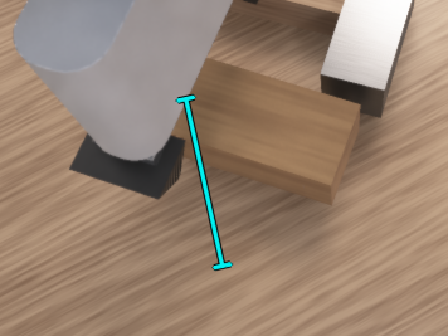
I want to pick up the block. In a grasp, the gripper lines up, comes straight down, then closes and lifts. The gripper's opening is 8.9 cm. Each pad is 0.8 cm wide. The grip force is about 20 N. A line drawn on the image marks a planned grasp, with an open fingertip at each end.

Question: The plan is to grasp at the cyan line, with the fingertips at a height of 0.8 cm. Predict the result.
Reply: It slips out as the fingers close.
